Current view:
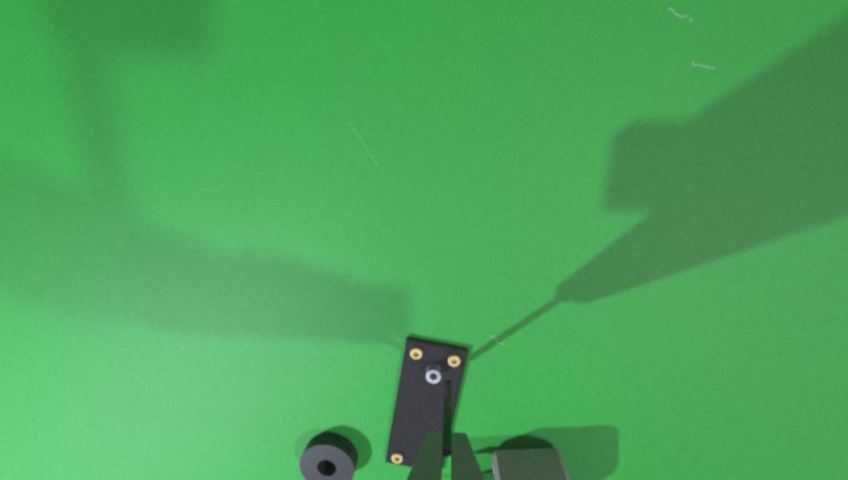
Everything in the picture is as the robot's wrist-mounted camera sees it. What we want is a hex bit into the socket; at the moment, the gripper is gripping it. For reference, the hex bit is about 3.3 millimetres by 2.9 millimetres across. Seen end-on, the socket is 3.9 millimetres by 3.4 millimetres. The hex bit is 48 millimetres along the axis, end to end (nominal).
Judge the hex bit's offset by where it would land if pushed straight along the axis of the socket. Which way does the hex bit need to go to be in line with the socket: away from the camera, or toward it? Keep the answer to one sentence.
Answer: It needs to go toward the camera.
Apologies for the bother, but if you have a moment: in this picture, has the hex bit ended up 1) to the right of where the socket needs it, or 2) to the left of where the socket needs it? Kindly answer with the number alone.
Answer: 1
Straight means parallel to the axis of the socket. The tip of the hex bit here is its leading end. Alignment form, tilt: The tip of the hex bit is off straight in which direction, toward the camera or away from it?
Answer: The tip is off straight by 11° away from the camera.
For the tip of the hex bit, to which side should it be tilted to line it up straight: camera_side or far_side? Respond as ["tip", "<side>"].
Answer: ["tip", "camera_side"]
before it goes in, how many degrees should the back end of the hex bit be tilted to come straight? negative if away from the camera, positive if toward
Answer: -11°
